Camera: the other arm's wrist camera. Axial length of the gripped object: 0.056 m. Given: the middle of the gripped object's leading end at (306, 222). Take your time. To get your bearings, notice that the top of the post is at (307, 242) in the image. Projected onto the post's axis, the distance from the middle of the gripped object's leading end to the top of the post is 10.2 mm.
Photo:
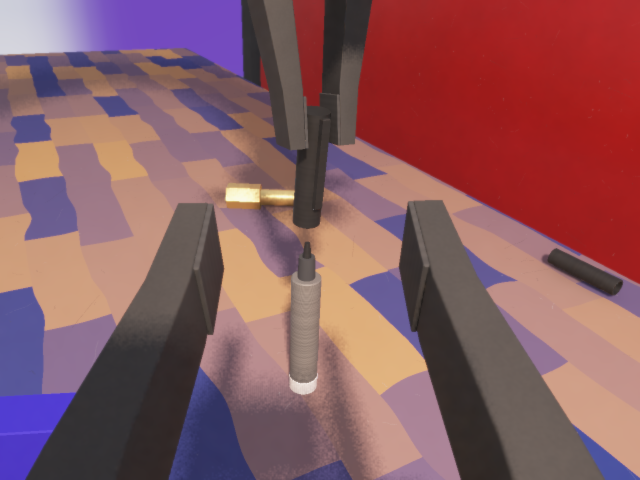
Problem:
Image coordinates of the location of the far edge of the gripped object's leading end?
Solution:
(306, 215)
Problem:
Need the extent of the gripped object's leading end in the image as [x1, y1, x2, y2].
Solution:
[292, 215, 319, 229]
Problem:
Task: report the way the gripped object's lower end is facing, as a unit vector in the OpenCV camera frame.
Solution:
[-0.09, 0.85, 0.52]
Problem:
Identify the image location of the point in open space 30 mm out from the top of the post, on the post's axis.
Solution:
(309, 186)
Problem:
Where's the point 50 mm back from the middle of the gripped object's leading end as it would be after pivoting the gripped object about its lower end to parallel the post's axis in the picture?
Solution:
(309, 121)
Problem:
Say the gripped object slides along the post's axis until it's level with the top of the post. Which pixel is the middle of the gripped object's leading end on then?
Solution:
(305, 240)
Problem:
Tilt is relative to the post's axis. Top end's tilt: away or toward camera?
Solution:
toward
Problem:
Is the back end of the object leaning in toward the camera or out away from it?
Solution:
toward
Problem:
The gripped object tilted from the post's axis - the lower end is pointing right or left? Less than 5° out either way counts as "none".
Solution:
none
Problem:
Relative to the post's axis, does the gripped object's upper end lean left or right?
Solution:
Right
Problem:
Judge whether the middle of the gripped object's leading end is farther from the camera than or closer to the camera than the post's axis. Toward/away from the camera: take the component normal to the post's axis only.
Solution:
Farther
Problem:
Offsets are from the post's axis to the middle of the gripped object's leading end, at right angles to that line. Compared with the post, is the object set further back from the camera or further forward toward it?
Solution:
Further back
